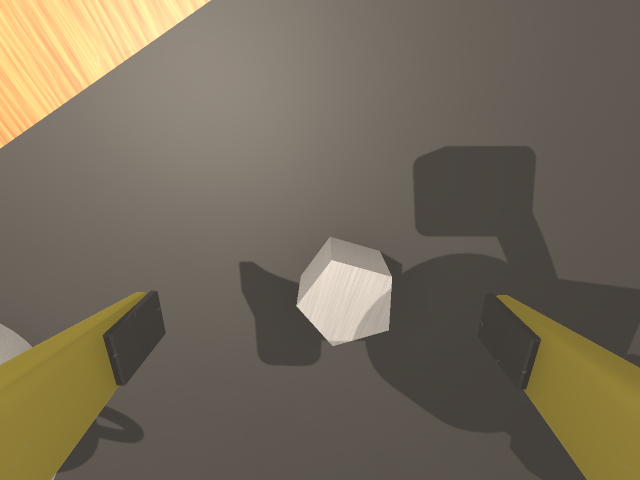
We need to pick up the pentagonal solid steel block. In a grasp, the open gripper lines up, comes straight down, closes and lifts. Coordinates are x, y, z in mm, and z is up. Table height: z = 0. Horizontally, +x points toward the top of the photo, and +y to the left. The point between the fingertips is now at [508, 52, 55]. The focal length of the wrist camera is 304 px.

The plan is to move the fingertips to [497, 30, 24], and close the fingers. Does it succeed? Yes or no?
Yes
